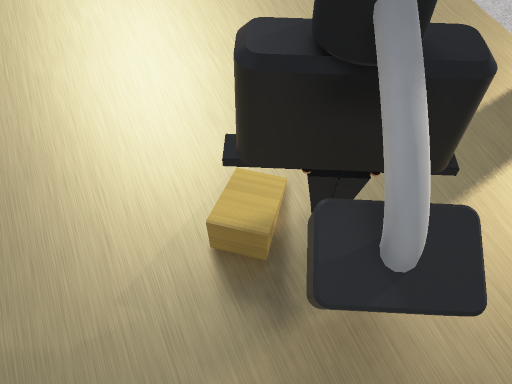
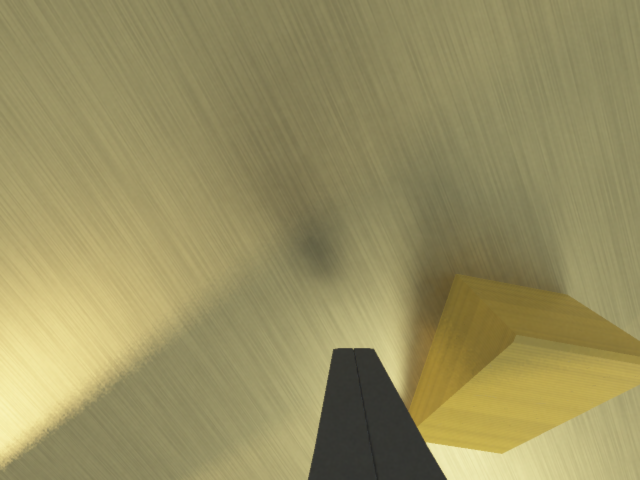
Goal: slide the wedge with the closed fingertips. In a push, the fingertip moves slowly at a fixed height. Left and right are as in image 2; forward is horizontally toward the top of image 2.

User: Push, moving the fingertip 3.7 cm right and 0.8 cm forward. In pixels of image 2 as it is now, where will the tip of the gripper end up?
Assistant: (486, 329)

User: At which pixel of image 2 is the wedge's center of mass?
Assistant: (506, 368)

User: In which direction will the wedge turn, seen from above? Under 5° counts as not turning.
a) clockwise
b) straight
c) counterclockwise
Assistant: a

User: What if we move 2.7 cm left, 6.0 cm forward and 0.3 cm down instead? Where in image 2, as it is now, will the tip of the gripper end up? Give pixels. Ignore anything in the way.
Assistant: (248, 135)

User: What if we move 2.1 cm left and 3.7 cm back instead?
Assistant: (282, 453)
